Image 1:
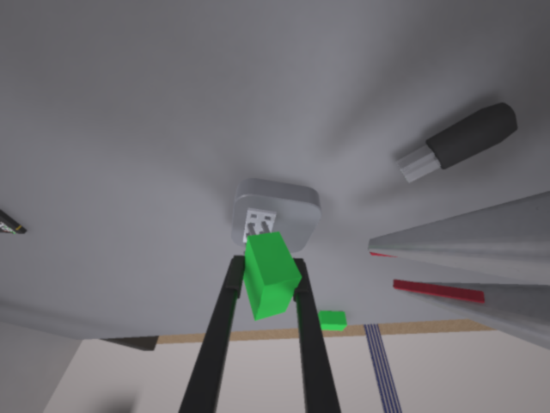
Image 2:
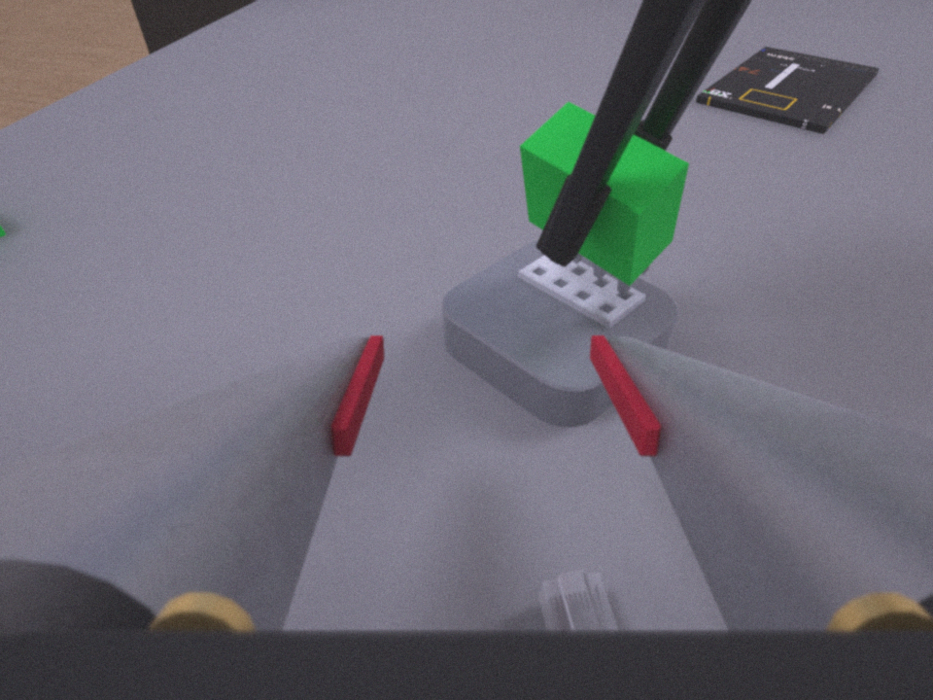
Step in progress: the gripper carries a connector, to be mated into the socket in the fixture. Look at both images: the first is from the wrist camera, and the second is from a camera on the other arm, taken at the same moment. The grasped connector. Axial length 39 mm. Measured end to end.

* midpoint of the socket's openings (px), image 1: [258, 229]
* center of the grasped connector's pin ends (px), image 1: [253, 238]
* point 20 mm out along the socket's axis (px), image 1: [255, 258]
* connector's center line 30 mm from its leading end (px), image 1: [270, 283]
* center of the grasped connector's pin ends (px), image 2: [597, 257]
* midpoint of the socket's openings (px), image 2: [580, 281]
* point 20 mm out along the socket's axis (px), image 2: [589, 220]
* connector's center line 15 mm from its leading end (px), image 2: [598, 222]
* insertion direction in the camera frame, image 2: [0.01, 0.73, 0.68]
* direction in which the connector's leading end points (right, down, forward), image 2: [0.17, 0.45, 0.88]
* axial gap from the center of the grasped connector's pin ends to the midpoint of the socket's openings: 8.5 mm
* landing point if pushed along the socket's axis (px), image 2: [593, 282]
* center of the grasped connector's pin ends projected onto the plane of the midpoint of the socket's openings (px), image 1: [254, 226]
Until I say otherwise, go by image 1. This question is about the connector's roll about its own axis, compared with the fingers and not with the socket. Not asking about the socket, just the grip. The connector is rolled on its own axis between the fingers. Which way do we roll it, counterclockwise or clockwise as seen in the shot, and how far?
Counterclockwise, 8°
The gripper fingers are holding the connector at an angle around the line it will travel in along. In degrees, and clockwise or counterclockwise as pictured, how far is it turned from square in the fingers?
8 degrees, clockwise
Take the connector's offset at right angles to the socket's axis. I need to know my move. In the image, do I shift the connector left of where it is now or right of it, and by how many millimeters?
Right of it, 2.2 mm
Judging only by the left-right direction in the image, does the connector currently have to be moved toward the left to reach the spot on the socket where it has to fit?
No
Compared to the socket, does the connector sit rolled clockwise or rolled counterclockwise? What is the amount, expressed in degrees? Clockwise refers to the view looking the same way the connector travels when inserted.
clockwise, 1°
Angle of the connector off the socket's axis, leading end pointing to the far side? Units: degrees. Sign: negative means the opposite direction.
6
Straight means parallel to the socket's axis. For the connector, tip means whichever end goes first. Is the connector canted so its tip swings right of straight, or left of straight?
Left
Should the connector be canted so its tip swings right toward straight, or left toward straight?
Right
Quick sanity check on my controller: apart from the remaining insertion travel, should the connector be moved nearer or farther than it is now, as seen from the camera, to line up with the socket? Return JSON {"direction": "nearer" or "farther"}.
{"direction": "farther"}
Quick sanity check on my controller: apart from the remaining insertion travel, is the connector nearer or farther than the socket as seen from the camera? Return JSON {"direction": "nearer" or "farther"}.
{"direction": "nearer"}
